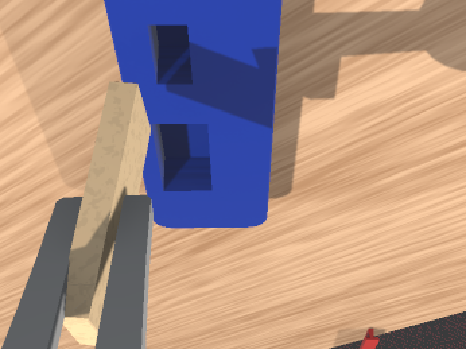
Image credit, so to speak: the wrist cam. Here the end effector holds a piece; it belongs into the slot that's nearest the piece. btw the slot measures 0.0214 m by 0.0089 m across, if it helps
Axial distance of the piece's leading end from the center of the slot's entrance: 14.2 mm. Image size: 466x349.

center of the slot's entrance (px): [171, 55]
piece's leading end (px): [131, 105]
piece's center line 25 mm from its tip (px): [110, 204]
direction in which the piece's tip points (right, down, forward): [0.10, -0.90, 0.43]
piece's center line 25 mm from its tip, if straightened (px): [124, 202]
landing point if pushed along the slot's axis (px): [134, 56]
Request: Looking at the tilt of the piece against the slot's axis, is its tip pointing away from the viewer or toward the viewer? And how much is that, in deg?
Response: 4° toward
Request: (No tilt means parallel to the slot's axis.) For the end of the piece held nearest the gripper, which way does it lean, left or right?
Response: left
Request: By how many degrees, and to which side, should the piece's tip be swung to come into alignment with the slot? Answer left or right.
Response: 7 degrees, left
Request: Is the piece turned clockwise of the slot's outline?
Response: No.
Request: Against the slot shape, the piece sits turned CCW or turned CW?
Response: CCW
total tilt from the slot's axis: 8°
